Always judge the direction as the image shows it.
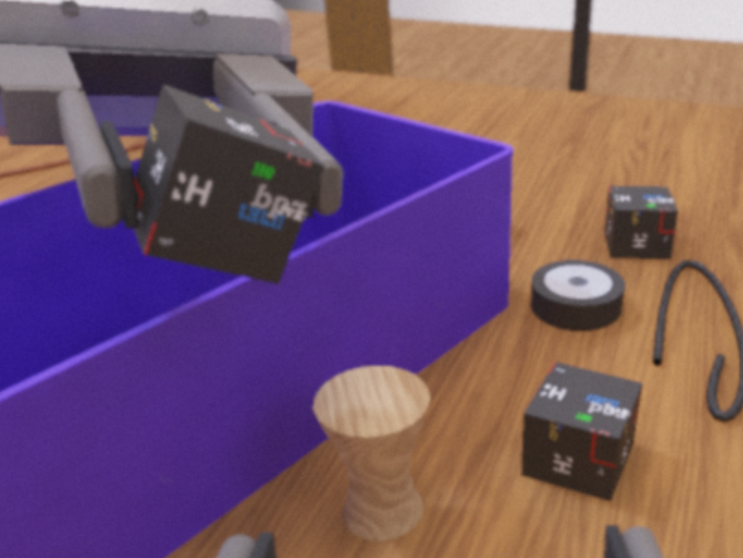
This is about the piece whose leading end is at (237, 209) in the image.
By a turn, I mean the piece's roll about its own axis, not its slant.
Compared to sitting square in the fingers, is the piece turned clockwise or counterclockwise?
clockwise
